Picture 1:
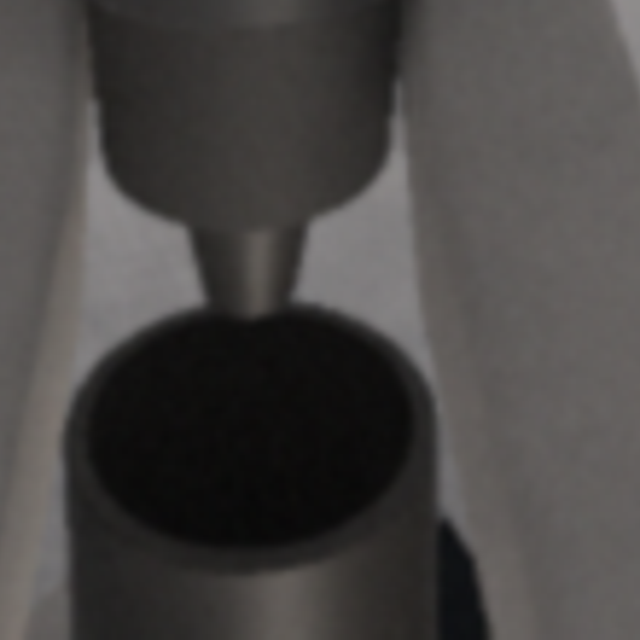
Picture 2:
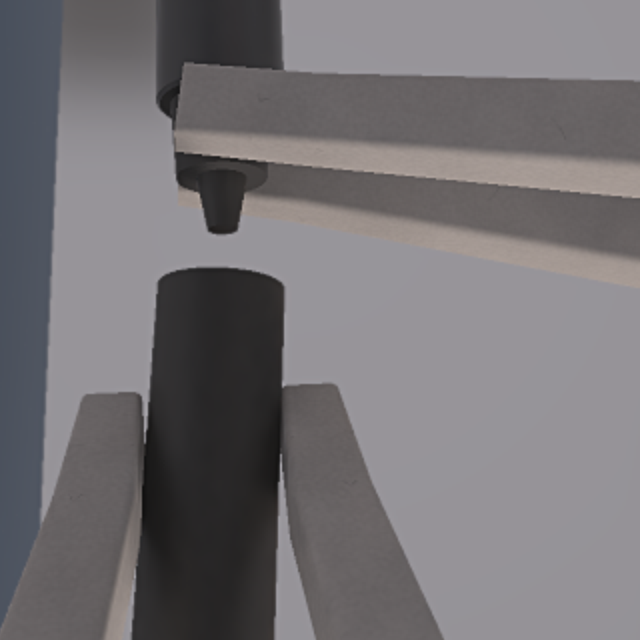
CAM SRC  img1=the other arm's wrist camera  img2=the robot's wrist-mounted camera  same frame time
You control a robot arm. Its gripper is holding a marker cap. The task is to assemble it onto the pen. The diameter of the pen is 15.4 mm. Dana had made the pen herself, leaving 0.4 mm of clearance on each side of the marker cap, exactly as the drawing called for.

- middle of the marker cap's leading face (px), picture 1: [251, 424]
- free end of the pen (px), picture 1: [249, 285]
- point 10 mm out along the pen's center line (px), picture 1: [251, 454]
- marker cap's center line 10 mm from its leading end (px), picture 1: [253, 577]
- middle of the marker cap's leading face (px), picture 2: [221, 284]
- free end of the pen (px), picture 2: [222, 229]
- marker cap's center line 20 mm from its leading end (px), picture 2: [214, 423]
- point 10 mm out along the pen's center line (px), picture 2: [223, 295]
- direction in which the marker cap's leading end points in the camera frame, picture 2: [0.03, -0.93, 0.36]
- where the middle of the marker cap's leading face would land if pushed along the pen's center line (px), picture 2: [220, 229]
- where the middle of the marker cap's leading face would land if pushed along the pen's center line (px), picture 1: [249, 281]
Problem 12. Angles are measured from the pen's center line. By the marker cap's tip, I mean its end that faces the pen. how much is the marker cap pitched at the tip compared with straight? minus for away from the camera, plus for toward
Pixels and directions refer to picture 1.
+4°
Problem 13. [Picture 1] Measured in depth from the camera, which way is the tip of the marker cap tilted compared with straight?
Toward the camera
